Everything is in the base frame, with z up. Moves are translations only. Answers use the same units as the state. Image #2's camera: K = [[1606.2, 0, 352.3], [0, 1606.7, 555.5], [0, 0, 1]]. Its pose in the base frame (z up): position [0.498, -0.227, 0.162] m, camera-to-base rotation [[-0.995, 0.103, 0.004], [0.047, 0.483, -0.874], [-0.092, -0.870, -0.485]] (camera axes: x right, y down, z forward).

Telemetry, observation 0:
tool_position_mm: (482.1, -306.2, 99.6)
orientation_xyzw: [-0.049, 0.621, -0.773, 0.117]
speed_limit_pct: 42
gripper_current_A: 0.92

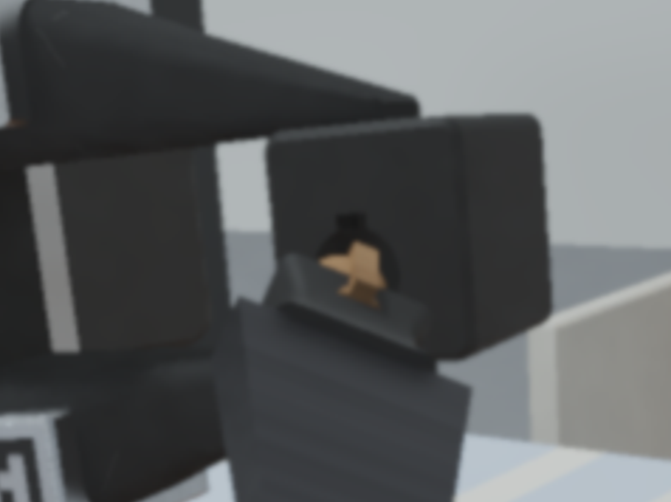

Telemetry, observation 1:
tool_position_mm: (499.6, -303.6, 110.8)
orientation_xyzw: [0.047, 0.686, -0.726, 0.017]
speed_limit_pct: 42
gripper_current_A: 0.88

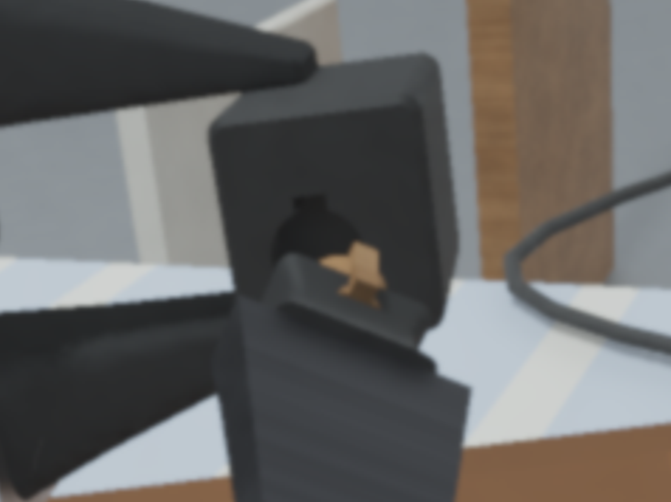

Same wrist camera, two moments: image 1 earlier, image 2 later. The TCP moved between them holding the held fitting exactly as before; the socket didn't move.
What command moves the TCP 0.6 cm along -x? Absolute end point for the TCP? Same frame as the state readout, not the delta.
(493.6, -303.6, 110.8)

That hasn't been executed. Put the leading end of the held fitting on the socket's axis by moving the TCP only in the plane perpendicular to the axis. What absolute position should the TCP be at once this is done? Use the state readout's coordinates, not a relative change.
(503.5, -304.3, 111.5)

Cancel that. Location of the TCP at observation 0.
(482.1, -306.2, 99.6)
